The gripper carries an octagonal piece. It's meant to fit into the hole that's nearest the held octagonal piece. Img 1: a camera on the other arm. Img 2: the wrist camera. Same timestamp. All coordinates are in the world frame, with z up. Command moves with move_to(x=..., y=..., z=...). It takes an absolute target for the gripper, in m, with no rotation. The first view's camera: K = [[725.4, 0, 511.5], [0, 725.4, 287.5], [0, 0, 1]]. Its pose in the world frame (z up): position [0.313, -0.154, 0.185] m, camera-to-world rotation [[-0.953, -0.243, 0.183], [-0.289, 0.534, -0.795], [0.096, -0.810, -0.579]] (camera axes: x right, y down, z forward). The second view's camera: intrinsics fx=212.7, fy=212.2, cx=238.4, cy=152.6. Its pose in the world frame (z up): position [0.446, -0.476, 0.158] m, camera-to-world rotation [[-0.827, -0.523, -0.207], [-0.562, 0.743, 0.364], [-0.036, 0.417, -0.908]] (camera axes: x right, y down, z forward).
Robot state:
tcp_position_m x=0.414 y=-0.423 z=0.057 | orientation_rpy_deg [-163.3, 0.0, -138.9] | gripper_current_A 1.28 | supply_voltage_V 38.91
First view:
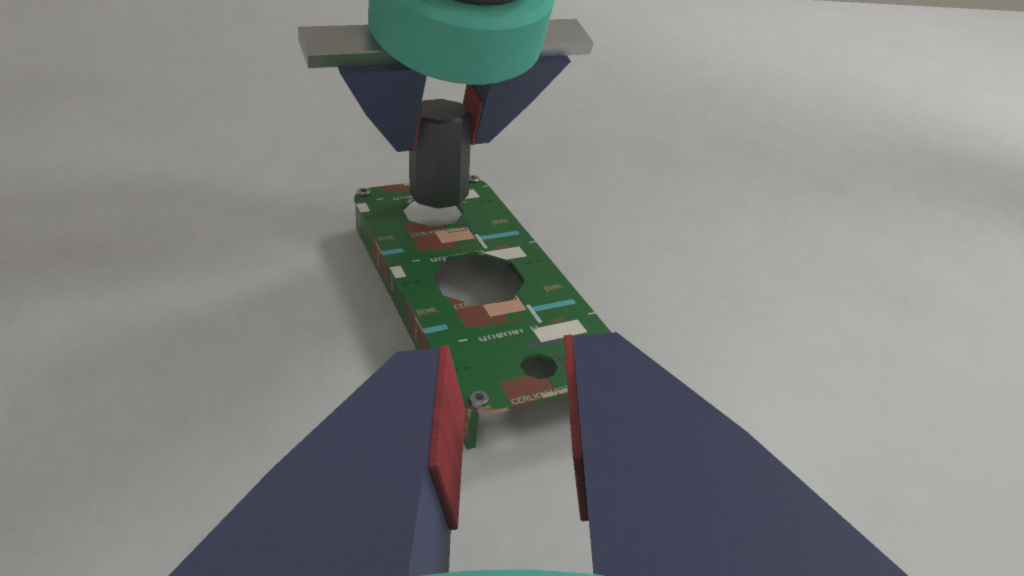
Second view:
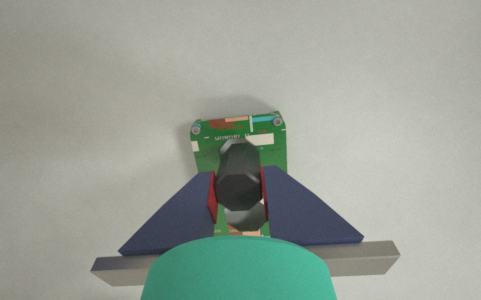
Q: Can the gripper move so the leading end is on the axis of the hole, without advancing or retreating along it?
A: move_to(x=0.416, y=-0.421, z=0.057)
